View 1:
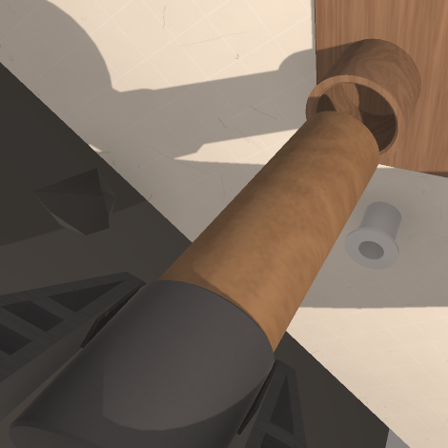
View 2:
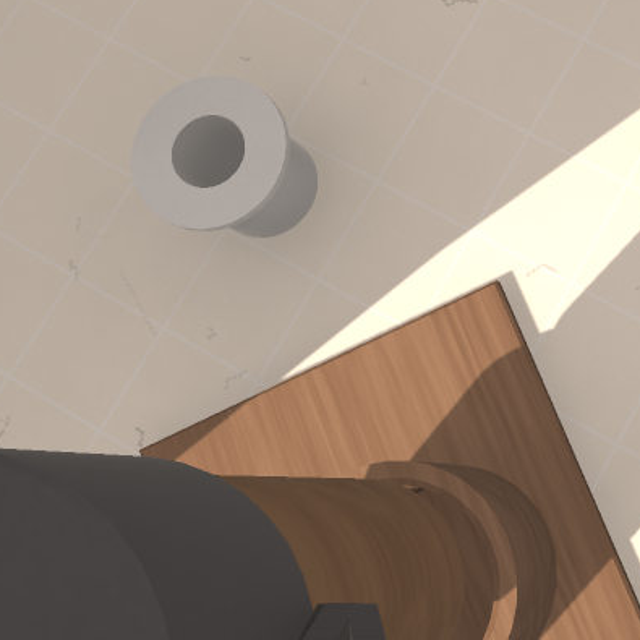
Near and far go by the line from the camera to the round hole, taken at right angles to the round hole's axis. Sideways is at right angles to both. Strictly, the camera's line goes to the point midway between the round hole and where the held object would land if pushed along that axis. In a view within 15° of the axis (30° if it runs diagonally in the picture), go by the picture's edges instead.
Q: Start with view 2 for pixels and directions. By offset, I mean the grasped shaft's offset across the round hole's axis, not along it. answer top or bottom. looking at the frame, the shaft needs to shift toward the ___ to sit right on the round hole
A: bottom

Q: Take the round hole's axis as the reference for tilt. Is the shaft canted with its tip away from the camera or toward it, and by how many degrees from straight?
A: Tip away from the camera, 4.1°
